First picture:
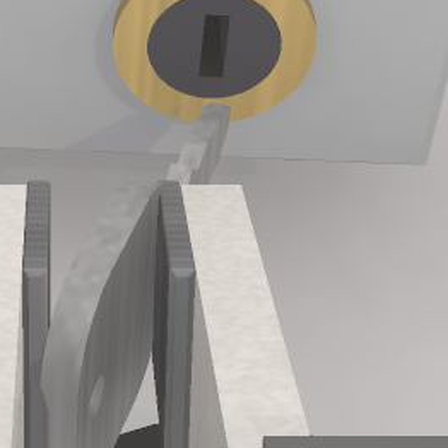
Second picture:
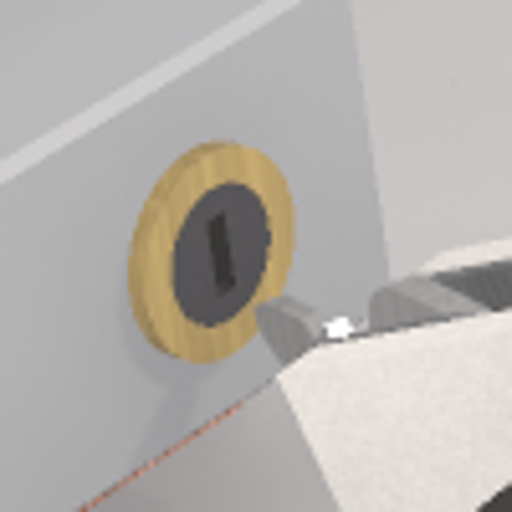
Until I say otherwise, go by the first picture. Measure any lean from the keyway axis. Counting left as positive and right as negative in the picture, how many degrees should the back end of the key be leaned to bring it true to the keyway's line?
-17°
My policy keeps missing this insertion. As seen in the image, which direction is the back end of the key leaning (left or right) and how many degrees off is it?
Left, 17 degrees
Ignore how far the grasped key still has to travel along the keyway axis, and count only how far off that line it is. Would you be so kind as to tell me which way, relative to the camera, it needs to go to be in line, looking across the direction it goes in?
Toward the camera
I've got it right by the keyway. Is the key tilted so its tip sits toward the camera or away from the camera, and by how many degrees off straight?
Tip away from the camera, 8°
